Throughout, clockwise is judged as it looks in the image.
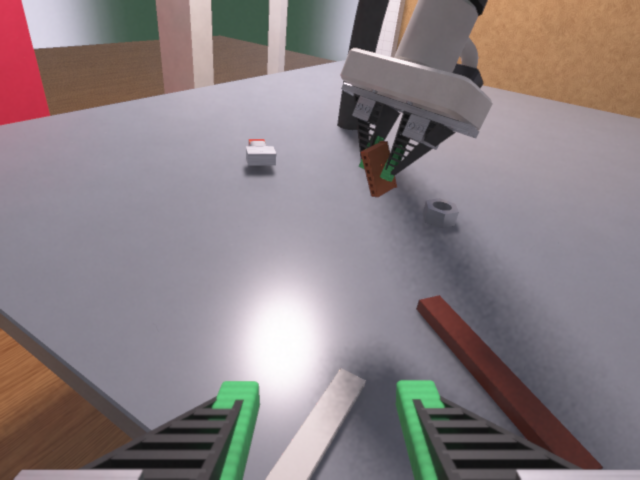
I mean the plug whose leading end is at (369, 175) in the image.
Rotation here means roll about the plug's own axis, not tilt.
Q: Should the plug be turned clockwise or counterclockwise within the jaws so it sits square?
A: clockwise

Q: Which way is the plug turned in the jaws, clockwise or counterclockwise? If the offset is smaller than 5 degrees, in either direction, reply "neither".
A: counterclockwise

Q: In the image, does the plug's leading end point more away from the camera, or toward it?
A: toward
